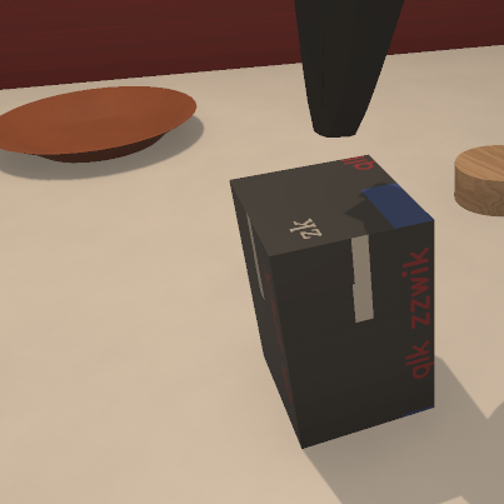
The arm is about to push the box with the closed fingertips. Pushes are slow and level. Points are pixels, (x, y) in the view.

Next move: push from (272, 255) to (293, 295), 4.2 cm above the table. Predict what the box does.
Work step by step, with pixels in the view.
In the view, it goes mostly down.
The center of mass is at (335, 298). Projected to the push's height, it's at (337, 311).
The push's line passes left of the center of mass.
Pushing down, left of the center of mass, turns it counterclockwise.
Answer: It slides, and turns counterclockwise by about 10° (seen from above).
